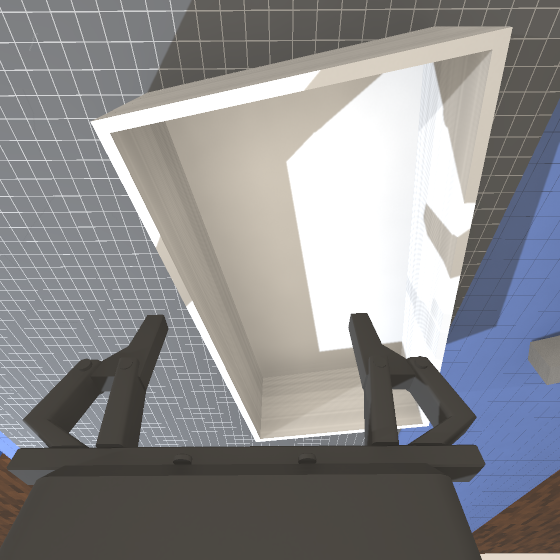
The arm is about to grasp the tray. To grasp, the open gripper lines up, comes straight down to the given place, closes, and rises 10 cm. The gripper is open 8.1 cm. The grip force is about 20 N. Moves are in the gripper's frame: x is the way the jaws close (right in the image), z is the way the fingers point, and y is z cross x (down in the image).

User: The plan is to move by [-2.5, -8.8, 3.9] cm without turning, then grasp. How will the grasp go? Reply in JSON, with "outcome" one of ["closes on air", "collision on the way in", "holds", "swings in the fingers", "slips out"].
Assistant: {"outcome": "collision on the way in"}
